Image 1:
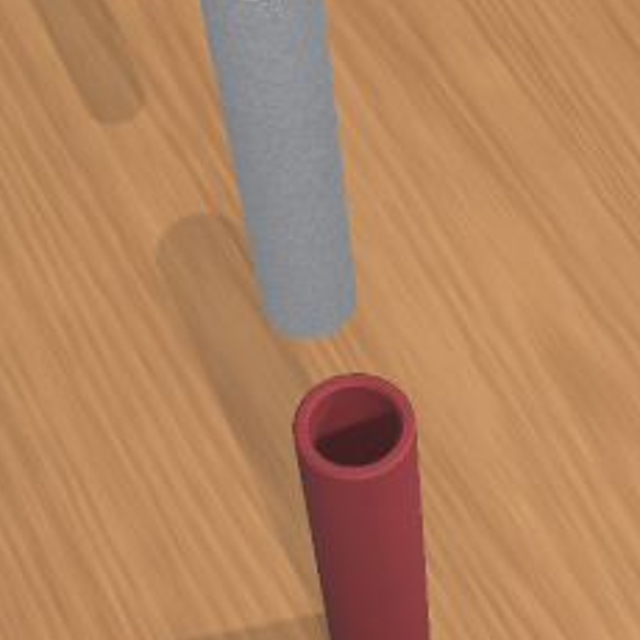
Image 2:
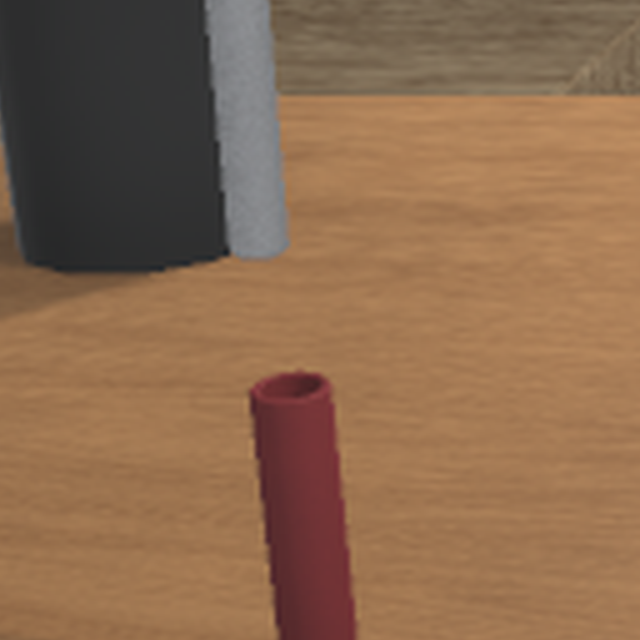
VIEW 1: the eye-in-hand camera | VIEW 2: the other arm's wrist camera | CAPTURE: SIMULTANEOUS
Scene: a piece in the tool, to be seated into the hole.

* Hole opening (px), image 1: (353, 424)
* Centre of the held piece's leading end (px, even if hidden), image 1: (310, 301)
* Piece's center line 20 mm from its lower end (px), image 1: (289, 174)
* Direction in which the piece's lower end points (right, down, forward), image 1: [0.04, 0.43, 0.90]
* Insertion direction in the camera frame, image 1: [0.04, 0.46, 0.89]
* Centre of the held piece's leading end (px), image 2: (259, 252)
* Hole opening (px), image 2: (289, 386)
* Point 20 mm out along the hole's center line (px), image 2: (276, 262)
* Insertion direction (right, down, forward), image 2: [0.11, 0.93, 0.35]
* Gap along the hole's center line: 22.3 mm
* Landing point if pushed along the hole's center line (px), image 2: (275, 391)
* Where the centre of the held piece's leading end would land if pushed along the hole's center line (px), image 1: (327, 422)
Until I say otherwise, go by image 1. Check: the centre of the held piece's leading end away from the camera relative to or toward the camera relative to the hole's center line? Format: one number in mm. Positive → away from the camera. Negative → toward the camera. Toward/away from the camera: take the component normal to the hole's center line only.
0.5
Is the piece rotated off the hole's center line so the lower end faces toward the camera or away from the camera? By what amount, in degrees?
2 deg away
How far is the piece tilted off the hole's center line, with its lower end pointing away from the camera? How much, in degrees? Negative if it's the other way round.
2
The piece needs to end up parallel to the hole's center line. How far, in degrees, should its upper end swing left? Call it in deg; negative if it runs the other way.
0
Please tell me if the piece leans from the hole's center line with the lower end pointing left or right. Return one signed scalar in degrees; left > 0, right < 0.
0
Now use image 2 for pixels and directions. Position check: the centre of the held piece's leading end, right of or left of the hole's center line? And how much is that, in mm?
2.3 mm left
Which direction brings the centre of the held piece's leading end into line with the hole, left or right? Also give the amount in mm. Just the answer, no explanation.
2.3 mm right
